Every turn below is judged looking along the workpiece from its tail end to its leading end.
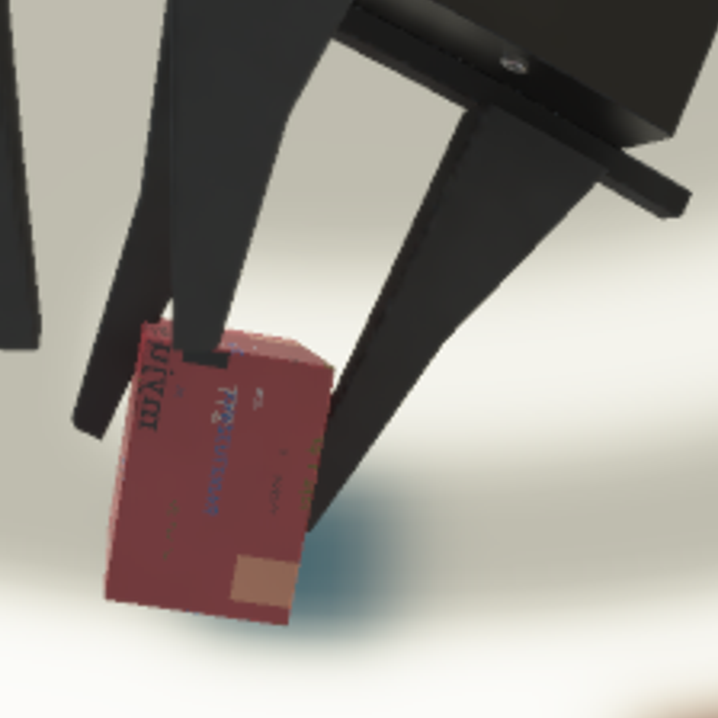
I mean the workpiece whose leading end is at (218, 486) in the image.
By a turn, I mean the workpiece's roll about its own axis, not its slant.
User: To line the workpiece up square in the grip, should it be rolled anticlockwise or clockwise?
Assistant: anticlockwise

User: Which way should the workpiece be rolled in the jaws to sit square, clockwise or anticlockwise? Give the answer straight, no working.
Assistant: anticlockwise
